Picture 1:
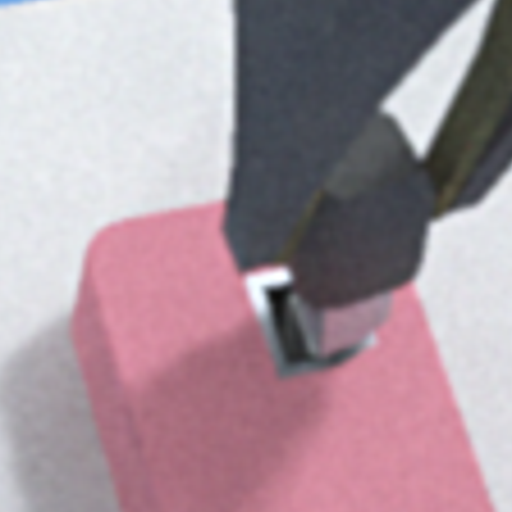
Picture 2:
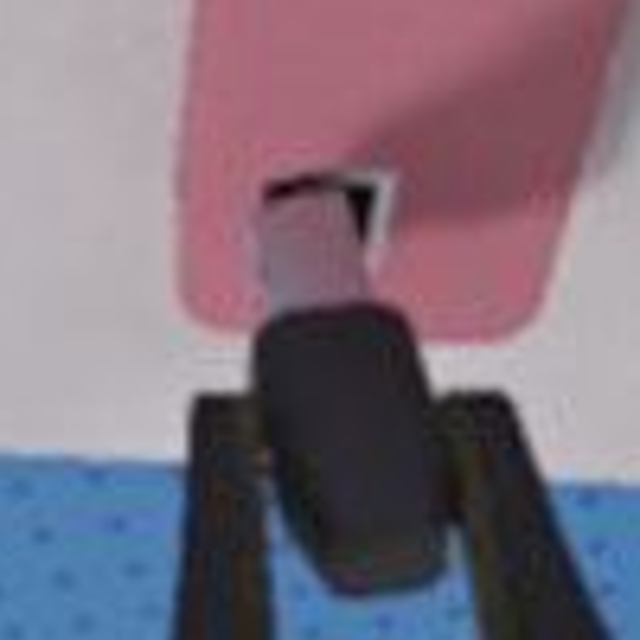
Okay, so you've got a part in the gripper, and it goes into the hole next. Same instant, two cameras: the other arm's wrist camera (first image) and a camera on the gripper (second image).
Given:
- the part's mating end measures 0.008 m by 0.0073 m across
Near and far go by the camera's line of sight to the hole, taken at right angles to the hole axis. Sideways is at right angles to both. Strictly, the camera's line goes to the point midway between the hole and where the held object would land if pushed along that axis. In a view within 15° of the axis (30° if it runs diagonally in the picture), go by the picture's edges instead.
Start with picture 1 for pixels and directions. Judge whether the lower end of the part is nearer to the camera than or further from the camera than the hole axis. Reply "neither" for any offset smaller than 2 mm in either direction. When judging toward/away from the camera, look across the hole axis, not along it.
neither
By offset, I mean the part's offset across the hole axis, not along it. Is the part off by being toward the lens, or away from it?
Away from the lens, 1.2 mm.
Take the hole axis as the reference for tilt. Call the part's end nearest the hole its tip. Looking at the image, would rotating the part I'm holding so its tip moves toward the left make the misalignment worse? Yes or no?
No
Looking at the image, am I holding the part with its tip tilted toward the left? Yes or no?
No
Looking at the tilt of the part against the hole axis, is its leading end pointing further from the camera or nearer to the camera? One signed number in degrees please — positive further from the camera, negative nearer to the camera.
4
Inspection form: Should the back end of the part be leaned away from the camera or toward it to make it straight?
The back end should be leaned 4° away from the camera.
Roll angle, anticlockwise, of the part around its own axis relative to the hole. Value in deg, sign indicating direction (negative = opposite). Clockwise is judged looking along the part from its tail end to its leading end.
4
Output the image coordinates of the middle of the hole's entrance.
(313, 318)
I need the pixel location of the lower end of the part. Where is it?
(341, 307)
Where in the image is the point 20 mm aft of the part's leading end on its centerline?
(354, 209)
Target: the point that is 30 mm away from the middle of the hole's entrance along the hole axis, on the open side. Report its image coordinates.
(375, 157)
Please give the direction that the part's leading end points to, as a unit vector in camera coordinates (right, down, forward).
[0.11, 0.58, 0.81]
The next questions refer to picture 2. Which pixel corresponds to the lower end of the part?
(294, 230)
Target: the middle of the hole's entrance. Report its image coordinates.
(322, 220)
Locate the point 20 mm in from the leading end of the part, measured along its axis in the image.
(352, 439)
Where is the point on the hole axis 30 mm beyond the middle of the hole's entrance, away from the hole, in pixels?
(361, 546)
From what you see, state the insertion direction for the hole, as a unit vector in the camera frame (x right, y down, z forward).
[0.02, -0.59, 0.81]
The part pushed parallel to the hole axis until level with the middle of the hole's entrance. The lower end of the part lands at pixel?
(292, 216)
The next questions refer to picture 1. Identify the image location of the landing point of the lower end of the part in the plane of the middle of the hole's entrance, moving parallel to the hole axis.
(338, 315)
